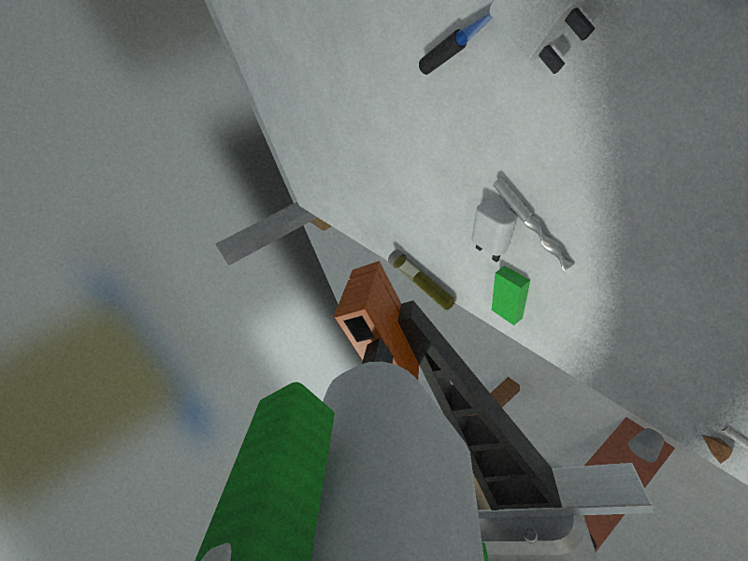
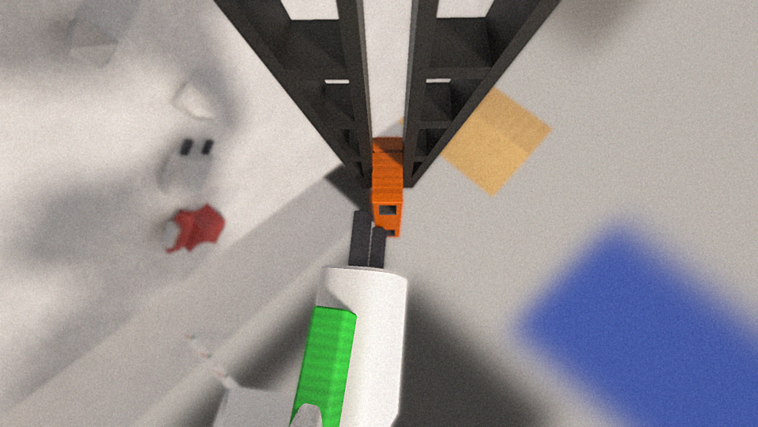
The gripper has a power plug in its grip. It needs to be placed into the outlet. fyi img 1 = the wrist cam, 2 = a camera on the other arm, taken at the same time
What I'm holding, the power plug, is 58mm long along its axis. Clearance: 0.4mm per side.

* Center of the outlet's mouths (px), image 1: (377, 358)
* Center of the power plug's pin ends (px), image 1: (403, 378)
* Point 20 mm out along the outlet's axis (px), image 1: (364, 425)
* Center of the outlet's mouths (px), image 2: (387, 222)
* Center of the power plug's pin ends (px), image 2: (372, 221)
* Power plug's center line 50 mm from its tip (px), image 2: (356, 391)
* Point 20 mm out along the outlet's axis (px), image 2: (387, 281)
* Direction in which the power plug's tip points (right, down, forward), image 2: [0.09, -0.97, 0.23]
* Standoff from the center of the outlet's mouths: 0.20 cm
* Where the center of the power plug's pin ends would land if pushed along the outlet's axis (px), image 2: (372, 215)
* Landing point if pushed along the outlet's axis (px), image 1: (404, 373)
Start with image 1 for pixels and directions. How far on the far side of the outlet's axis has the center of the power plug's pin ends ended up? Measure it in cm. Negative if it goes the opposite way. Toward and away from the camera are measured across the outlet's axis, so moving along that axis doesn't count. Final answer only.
0.36
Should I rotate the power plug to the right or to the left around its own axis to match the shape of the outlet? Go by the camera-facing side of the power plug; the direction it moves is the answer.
Right
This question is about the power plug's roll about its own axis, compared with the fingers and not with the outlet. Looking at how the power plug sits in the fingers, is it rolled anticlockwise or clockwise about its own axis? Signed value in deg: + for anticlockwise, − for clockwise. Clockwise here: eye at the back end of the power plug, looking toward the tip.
0
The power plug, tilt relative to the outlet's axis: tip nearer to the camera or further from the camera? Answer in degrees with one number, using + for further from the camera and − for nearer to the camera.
10
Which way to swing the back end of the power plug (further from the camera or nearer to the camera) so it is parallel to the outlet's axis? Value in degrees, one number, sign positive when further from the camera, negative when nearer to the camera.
10
